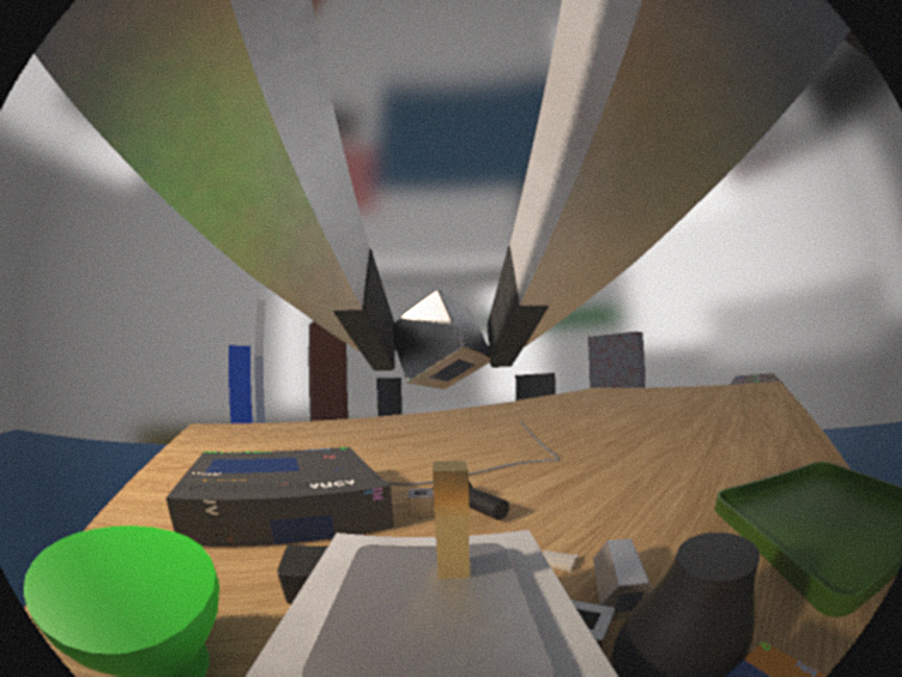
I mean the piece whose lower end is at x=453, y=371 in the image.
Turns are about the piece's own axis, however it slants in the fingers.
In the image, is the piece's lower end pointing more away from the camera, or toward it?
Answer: toward
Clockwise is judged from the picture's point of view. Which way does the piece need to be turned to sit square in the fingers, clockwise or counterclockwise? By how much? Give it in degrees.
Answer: clockwise, 34°
